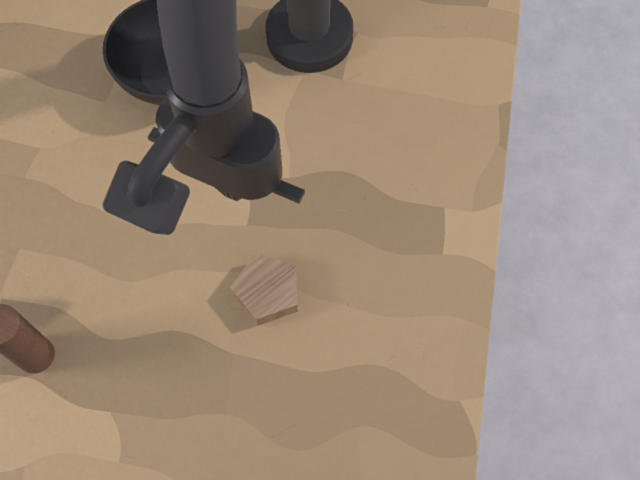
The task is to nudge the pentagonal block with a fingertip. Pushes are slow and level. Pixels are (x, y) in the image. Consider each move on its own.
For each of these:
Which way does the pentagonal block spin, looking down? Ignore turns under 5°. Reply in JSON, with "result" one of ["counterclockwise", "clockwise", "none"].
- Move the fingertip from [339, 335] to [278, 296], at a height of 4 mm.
{"result": "none"}
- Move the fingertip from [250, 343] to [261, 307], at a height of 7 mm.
{"result": "none"}
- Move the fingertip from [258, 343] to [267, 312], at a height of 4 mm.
{"result": "none"}
